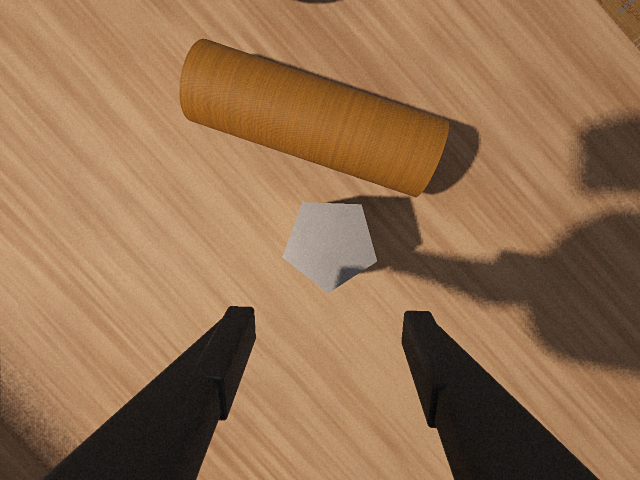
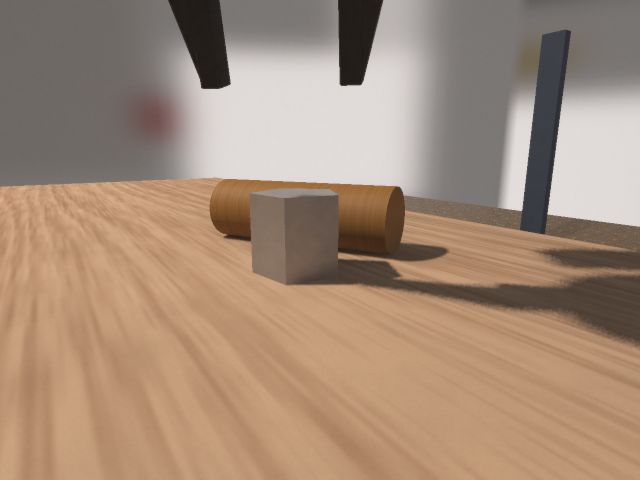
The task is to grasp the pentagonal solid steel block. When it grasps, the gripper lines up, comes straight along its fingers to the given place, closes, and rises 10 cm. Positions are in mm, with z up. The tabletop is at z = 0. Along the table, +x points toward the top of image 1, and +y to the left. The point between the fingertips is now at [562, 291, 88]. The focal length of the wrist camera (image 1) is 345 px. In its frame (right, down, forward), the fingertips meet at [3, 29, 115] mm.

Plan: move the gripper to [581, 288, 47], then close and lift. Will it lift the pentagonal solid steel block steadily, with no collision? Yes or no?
No
